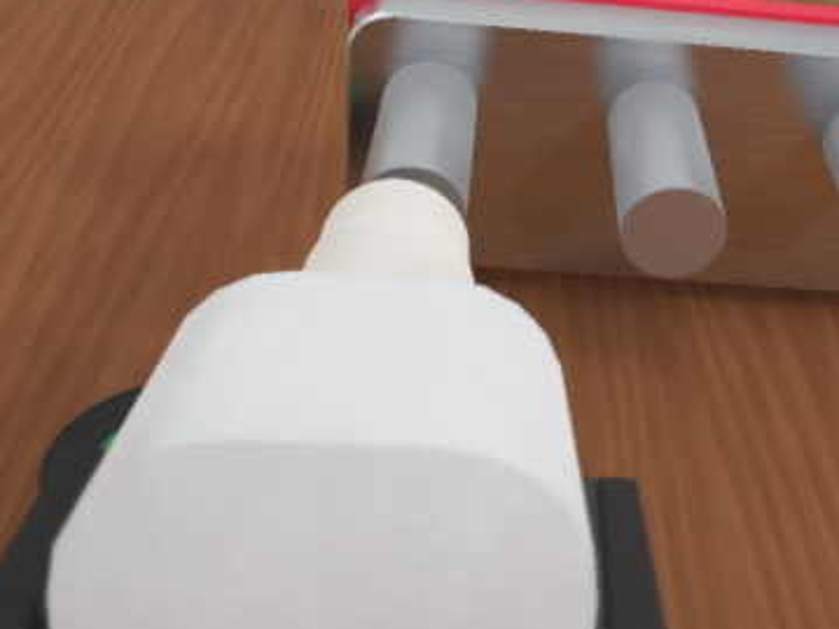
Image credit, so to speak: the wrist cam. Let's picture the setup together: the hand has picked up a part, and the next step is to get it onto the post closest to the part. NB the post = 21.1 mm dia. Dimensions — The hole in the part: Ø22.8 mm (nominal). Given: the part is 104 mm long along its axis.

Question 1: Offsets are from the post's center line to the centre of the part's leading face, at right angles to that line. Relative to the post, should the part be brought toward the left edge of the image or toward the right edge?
It should be brought toward the right edge.
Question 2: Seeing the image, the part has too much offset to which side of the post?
The left
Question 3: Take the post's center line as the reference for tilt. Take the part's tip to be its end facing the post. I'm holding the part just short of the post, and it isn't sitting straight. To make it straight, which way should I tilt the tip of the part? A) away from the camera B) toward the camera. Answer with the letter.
B
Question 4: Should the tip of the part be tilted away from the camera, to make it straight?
No
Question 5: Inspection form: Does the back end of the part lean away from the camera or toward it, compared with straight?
The back end leans 15° toward the camera.
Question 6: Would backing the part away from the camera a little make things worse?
No
